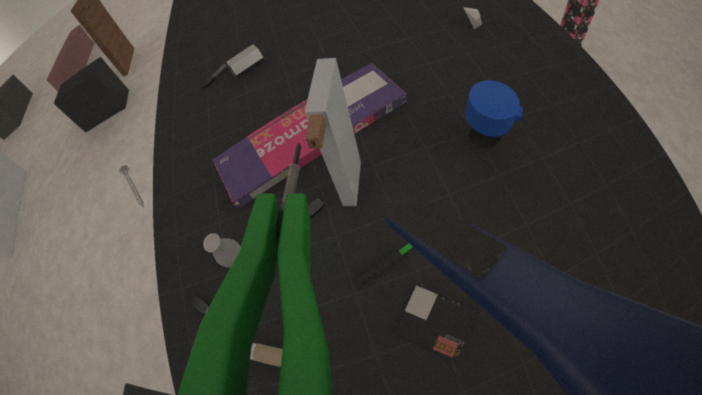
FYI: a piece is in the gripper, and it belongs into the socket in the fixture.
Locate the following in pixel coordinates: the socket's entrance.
(313, 143)
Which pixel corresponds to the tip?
(299, 144)
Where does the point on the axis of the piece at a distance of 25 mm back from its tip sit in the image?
(290, 187)
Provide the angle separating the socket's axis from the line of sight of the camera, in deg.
57.3°
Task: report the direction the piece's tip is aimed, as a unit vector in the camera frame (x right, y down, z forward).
[0.10, -0.90, 0.42]
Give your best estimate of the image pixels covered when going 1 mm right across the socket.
1.9
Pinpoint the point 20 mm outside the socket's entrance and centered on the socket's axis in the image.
(307, 178)
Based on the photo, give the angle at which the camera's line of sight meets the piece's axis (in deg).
57.8°
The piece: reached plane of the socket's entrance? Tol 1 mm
yes
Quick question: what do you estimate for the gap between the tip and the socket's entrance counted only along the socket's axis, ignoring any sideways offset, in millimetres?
0.6 mm
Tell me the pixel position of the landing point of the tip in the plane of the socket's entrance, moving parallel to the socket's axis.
(299, 143)
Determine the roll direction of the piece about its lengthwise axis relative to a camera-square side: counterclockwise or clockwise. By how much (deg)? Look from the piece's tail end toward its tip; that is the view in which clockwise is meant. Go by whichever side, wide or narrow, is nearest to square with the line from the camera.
Hard to tell from this view: probably between 6.0° counterclockwise and 60.0° counterclockwise. I'd look again from closer, or from another side.
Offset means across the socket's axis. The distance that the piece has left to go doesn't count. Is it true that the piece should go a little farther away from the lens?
No
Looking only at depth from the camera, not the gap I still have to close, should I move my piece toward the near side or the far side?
Toward the near side.
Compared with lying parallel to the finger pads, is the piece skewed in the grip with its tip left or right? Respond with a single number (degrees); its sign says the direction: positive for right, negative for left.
5.5
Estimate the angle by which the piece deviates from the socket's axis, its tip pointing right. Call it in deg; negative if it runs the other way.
-0.1
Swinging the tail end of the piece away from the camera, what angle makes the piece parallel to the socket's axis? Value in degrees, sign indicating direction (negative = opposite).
0.2
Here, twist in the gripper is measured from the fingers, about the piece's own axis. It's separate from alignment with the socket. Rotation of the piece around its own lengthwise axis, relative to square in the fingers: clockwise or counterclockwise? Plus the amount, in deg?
Unclear from this view: somewhere between 34.0° clockwise and 21.0° counterclockwise. I'd look again from closer, or from another side.
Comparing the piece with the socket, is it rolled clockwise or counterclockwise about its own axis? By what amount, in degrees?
Hard to tell from this view: somewhere between 30.0° clockwise and 24.0° counterclockwise. A closer look or another angle would help.
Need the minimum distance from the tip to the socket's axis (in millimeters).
7.7 mm
